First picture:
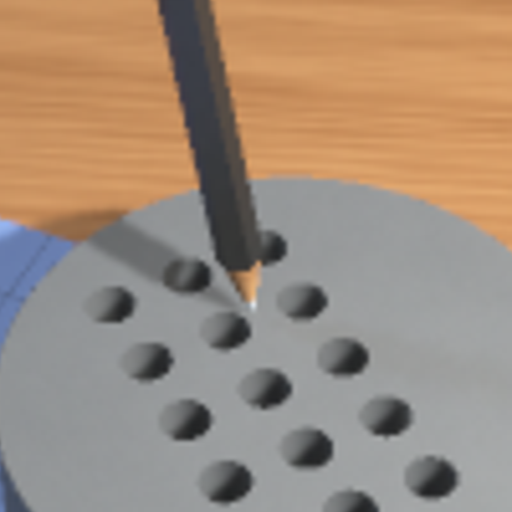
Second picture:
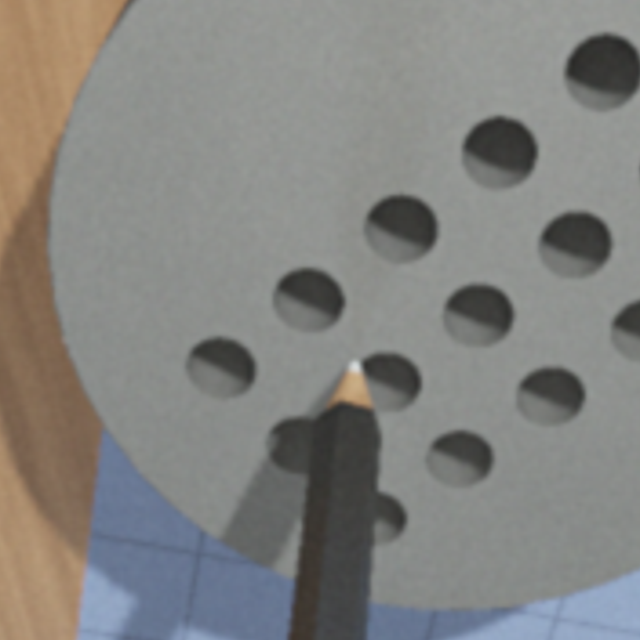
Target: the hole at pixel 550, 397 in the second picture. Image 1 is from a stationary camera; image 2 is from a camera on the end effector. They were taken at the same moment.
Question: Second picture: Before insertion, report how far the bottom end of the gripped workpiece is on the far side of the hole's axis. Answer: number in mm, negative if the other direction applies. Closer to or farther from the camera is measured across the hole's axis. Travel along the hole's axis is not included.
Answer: -6.4

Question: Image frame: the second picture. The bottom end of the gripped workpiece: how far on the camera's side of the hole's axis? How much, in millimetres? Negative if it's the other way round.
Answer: 6.4

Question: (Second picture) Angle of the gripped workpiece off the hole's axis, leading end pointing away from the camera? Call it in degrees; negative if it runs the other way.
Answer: -9

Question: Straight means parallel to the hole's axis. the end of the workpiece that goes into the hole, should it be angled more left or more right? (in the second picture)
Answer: left

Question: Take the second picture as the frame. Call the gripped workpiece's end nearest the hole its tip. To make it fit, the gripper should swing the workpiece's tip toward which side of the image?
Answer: Left
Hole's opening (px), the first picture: [185, 420]
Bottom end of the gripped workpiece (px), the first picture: [251, 310]
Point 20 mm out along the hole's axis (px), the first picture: [180, 335]
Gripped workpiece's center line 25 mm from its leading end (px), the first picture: [227, 197]
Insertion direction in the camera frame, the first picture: [0.00, 0.73, 0.68]
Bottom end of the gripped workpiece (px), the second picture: [354, 363]
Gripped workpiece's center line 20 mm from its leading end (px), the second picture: [344, 470]
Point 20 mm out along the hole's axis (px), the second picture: [561, 483]
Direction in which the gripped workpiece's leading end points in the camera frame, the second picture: [0.03, -0.70, 0.72]
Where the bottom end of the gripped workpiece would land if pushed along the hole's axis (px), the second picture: [355, 356]
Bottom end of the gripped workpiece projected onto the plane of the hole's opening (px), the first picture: [252, 317]
